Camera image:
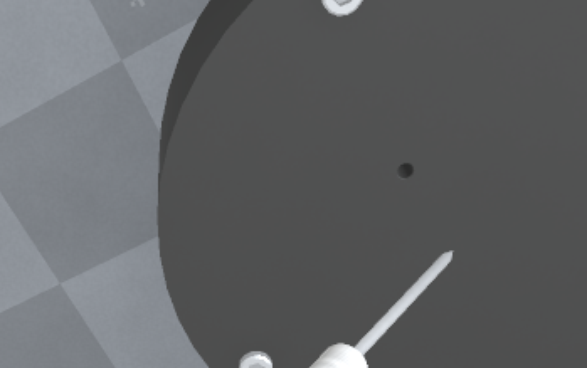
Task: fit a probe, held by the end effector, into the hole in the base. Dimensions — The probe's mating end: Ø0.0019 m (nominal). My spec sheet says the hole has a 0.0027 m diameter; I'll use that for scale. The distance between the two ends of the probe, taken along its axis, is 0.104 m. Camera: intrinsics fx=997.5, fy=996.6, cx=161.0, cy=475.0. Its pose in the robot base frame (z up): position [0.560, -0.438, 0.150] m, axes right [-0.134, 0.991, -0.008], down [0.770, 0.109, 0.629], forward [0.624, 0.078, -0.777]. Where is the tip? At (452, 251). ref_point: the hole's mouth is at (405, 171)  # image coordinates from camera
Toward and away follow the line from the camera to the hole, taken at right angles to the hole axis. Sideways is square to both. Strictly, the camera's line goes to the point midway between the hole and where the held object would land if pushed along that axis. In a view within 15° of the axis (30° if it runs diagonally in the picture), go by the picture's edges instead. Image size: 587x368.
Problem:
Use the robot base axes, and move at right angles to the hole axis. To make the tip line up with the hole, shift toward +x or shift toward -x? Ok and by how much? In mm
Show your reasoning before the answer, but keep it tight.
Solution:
Move to the right ≈ -1.3 mm, along [-0.63, 0.77, 0.00]
Move further from the camera ≈ -13.0 mm, along [0.77, 0.63, 0.00]
x: -1.3 × -0.63 + -13.0 × 0.77 = -9.2 mm
Answer: -x, 9.2 mm

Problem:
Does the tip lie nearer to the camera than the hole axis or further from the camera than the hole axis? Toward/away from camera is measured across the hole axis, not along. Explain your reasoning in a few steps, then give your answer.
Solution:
Tip at (452, 251), hole at (405, 171)
Gap along the axis ≈ 10.0 mm
Pushed straight in, it lands at (440, 226)
Its miss has a component of 65.1 px further from the camera
Scale that way ≈ 5.0 px/mm
Offset = 65.1 / 5.0 = 13.0 mm
Answer: further

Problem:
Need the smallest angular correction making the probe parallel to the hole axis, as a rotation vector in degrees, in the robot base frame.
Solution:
[-33, -7, 0]

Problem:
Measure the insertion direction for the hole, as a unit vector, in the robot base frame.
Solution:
[0.00, 0.00, -1.00]

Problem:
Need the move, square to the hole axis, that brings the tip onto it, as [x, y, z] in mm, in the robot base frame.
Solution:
[-9.2, -9.3, 0.0]

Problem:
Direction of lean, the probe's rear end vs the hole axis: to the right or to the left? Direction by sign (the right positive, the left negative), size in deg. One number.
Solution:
-30

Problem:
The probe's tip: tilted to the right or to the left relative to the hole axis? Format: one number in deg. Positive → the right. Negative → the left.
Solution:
30

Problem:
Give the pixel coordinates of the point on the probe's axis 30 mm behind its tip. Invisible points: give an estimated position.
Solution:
(377, 330)

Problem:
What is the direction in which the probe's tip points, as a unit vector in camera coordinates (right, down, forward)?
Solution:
[0.57, -0.55, 0.61]

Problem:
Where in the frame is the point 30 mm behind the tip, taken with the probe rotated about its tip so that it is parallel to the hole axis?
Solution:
(495, 341)

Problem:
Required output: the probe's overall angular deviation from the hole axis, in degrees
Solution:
34 degrees
